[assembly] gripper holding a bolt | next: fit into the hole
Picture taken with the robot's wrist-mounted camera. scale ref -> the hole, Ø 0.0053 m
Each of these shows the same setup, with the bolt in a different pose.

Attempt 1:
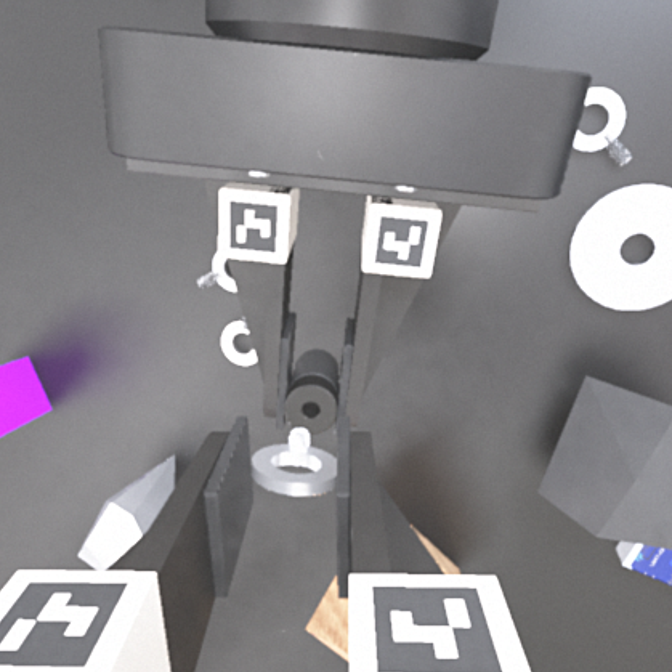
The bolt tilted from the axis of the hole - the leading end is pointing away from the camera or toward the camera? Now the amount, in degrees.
away, 4°
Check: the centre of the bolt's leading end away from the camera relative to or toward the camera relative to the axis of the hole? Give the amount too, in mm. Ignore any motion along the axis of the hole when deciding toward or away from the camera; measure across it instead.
toward, 3 mm
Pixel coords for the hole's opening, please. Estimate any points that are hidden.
[310, 410]
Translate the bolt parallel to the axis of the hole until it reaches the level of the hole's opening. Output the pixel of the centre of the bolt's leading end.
[306, 401]

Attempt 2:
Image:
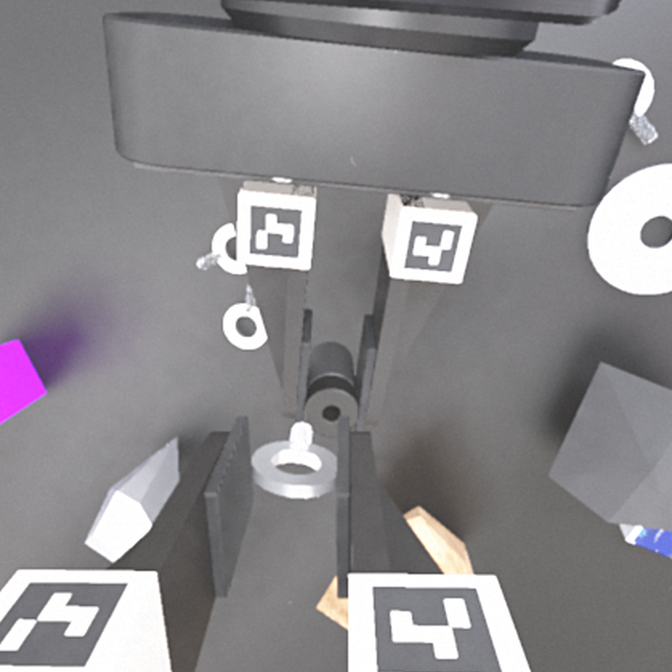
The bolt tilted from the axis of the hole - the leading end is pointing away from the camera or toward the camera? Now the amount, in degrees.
away, 5°
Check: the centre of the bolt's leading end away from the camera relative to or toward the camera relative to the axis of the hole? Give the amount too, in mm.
toward, 5 mm
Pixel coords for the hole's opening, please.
[331, 414]
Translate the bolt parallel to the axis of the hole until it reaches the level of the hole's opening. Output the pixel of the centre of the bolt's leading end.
[304, 398]

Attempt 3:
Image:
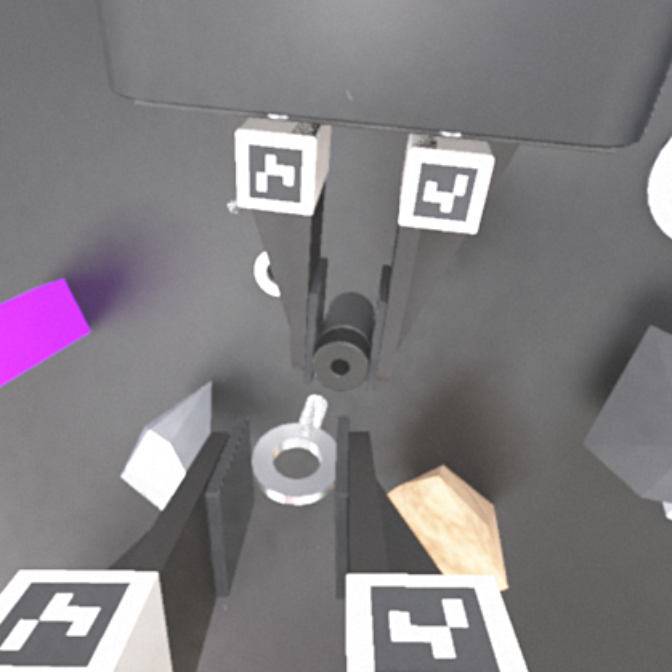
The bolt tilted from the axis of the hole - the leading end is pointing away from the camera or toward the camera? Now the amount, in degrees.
toward, 16°
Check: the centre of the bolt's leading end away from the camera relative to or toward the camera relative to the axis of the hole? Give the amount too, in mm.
toward, 1 mm
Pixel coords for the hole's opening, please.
[340, 367]
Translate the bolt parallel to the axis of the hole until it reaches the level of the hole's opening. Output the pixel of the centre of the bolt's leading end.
[327, 362]

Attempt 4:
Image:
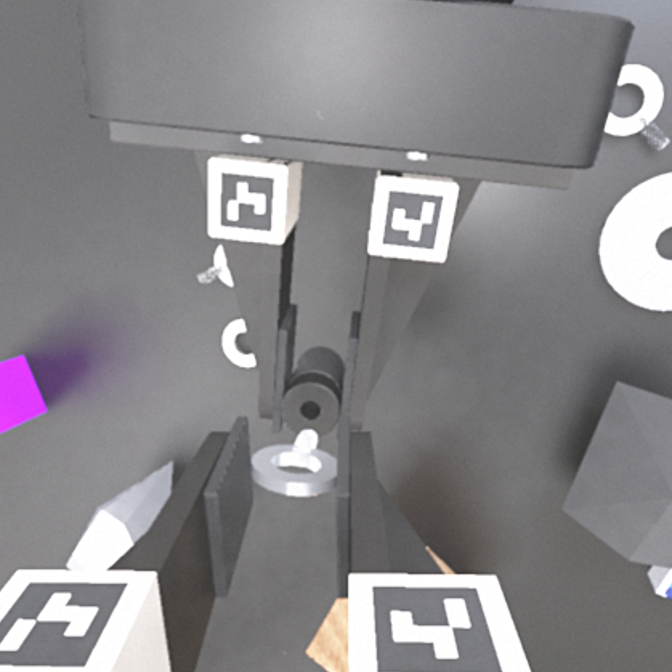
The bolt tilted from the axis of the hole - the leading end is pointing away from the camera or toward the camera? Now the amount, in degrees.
away, 3°
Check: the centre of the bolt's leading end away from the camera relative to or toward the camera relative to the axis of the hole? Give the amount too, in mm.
away, 4 mm
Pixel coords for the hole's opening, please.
[310, 411]
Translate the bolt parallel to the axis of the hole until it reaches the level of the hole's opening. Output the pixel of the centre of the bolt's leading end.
[311, 425]

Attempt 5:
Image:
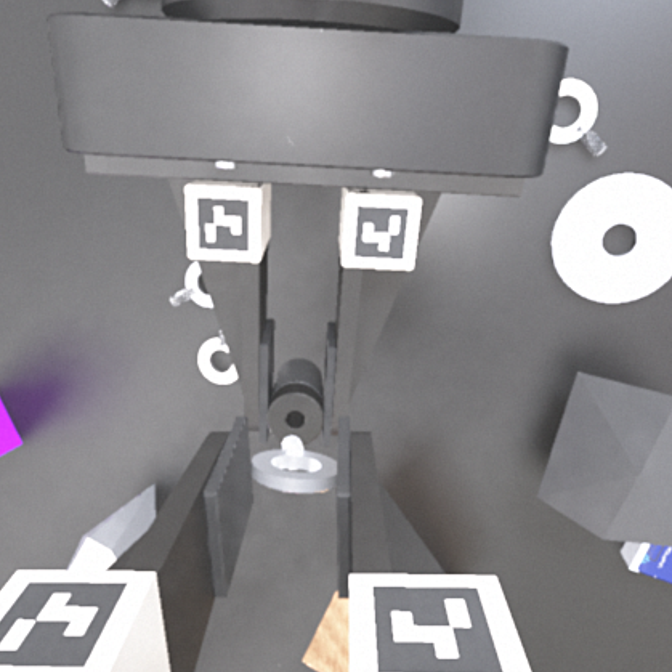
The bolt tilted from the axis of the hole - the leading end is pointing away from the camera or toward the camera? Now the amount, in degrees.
away, 7°
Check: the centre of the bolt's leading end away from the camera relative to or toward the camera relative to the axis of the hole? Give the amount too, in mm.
away, 1 mm
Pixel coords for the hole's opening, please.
[295, 420]
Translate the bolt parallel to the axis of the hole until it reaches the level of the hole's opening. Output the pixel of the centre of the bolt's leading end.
[294, 425]

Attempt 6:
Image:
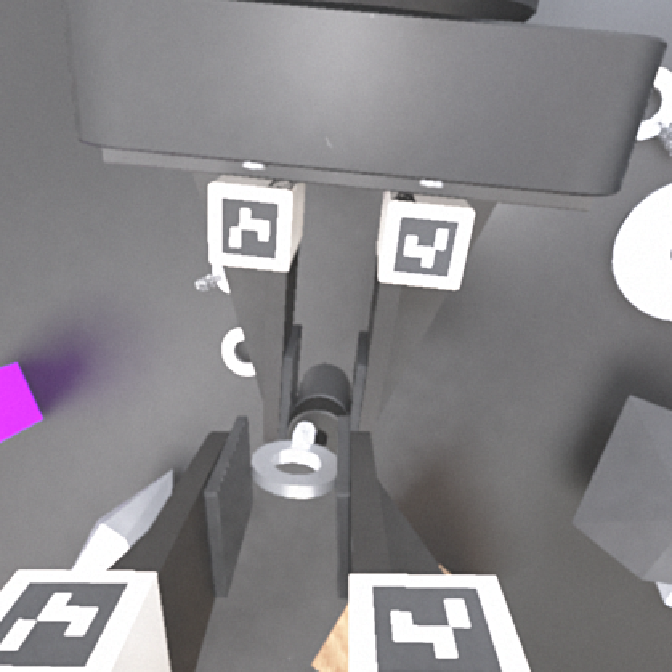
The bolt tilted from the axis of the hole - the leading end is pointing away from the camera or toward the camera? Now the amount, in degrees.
0°
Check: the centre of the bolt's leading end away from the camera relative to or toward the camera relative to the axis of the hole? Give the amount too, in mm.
toward, 2 mm
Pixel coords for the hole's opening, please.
[317, 439]
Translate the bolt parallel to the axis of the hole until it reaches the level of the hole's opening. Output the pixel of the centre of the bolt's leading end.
[305, 429]

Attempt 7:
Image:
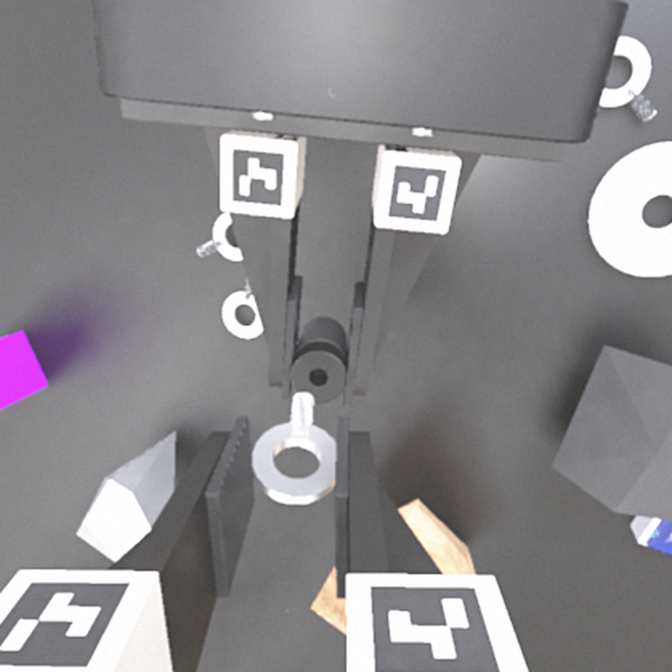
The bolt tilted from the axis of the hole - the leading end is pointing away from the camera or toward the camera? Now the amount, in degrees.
toward, 26°
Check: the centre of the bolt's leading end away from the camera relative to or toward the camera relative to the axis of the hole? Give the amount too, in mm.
toward, 2 mm
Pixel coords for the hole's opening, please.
[318, 378]
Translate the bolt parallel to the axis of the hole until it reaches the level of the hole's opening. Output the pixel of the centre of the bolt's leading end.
[308, 371]

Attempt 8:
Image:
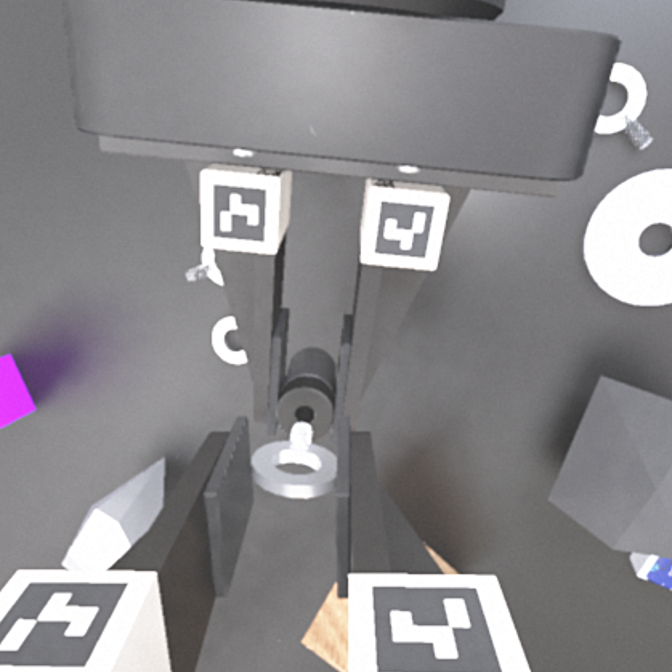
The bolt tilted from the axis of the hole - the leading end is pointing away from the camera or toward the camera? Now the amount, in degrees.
0°
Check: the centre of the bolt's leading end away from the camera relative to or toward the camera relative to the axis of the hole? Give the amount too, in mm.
0 mm
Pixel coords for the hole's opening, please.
[304, 415]
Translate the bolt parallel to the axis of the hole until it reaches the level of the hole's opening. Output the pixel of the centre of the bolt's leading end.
[304, 415]
